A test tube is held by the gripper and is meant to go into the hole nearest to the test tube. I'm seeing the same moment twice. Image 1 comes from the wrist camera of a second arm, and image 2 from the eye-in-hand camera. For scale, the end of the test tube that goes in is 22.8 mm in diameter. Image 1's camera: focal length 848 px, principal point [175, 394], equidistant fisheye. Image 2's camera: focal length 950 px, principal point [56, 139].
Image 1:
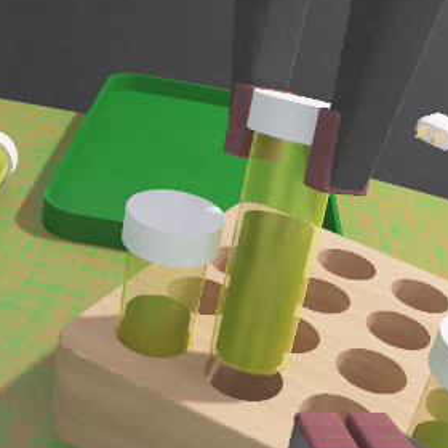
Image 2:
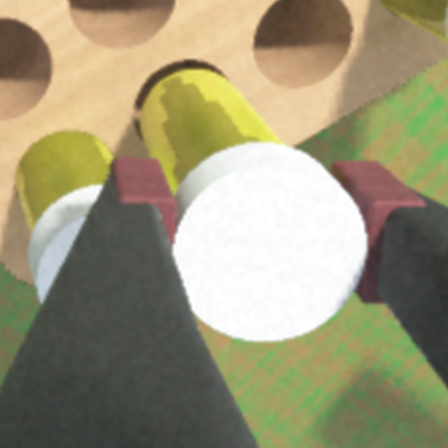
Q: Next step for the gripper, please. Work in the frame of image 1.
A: Tilt the test tube's rear end 13° to the near side, pivoting on its tip. Then slide it straight in.
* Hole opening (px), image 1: [243, 375]
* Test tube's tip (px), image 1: [247, 359]
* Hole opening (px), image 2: [183, 108]
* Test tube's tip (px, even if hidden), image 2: [192, 119]
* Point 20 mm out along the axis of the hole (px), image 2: [213, 145]
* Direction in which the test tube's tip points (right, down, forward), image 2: [-0.01, -0.28, 0.96]
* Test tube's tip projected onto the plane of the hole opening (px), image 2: [184, 109]
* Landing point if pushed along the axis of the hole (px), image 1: [243, 376]

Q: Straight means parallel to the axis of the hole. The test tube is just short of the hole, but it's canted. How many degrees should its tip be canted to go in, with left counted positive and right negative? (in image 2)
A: +10°
